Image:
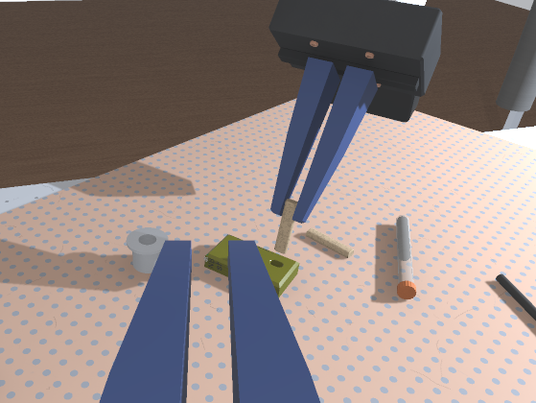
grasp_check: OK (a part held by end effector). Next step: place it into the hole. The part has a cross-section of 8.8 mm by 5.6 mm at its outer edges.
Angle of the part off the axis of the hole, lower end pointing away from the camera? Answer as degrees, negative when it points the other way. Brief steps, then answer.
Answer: If it were straight, the part would be seen about 53° from end-on
It's seen about 59° from end-on
Its rear end leans 59 - 53 = 6° farther from the camera, so its lower end points closer to the camera
Final answer: -6
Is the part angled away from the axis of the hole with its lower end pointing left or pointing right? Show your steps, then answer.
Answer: Lower end at [280, 250]
30 mm back along its center line: [290, 211]
If it were straight, that would be at [286, 213]
The difference has a component of 3.1 px right
At about 1.6 px/mm, that's 3.1 / 1.6 = 1.9 mm
Its rear end leans asin(1.9 / 30) = 4° that way, so its lower end points left
Final answer: Left
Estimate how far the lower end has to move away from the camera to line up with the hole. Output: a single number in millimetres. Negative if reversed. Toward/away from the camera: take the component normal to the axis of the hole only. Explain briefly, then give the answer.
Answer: Lower end at [280, 250], hole at [276, 263]
Gap along the axis ≈ 8.3 mm
Pushed straight in, it lands at [278, 260]
Its miss has a component of 3.1 px farther from the camera
Scale that way ≈ 0.92 px/mm
Offset = 3.1 / 0.92 = 3.4 mm
Final answer: -3.4
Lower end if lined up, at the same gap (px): [278, 253]
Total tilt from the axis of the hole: 7°
